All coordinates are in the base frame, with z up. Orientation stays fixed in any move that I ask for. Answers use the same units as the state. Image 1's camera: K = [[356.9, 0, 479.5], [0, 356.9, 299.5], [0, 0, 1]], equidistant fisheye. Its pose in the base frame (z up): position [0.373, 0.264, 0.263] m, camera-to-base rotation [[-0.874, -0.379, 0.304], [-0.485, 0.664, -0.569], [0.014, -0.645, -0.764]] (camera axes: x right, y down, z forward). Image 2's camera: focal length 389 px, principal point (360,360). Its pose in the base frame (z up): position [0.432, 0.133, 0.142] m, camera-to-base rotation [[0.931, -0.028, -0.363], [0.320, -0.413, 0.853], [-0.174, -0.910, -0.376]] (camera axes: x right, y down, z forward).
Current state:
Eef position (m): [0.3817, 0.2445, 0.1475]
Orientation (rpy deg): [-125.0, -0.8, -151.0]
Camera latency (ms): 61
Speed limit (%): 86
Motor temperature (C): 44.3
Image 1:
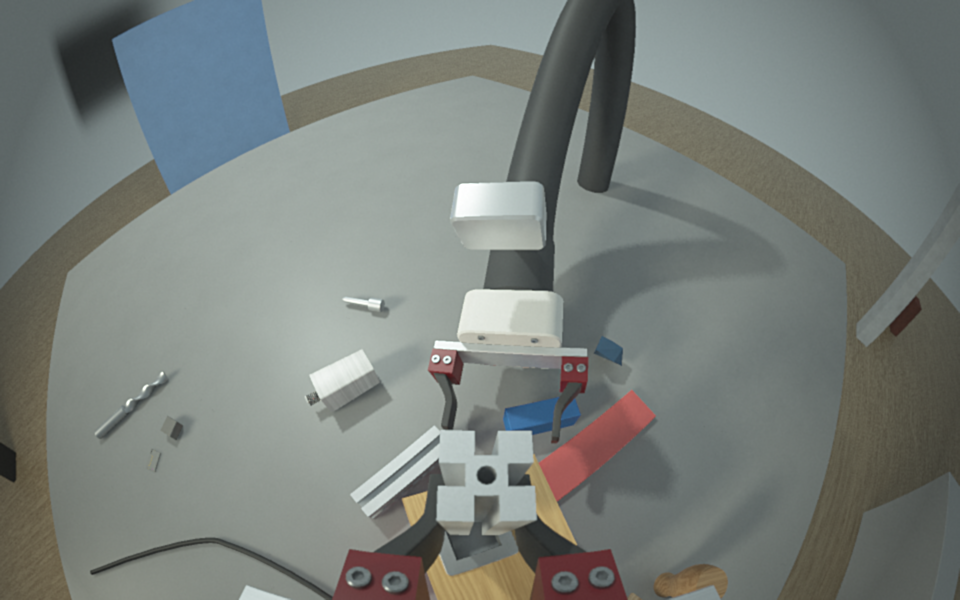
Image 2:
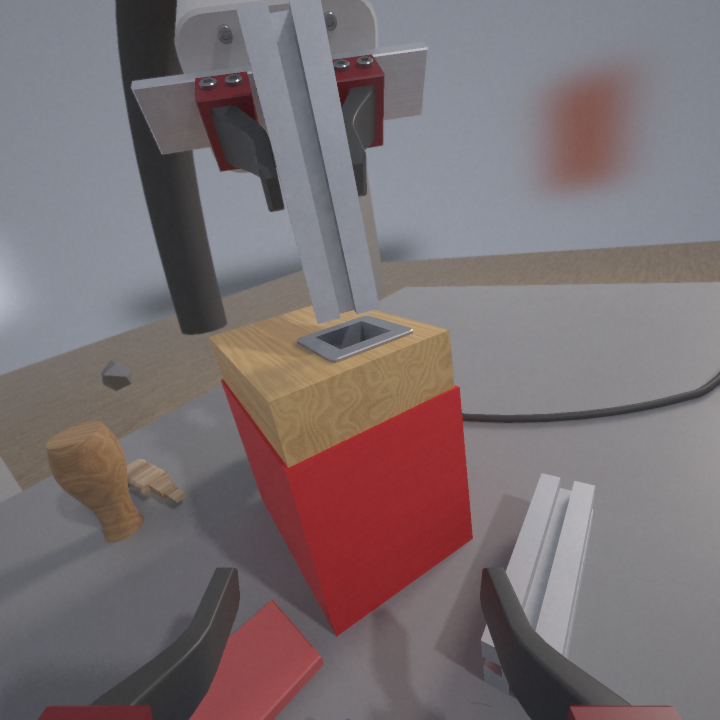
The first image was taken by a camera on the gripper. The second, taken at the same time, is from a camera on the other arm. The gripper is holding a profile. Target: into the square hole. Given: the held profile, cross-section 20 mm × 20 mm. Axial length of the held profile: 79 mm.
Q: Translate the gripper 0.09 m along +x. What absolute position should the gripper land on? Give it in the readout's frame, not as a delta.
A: [0.4717, 0.2445, 0.1475]
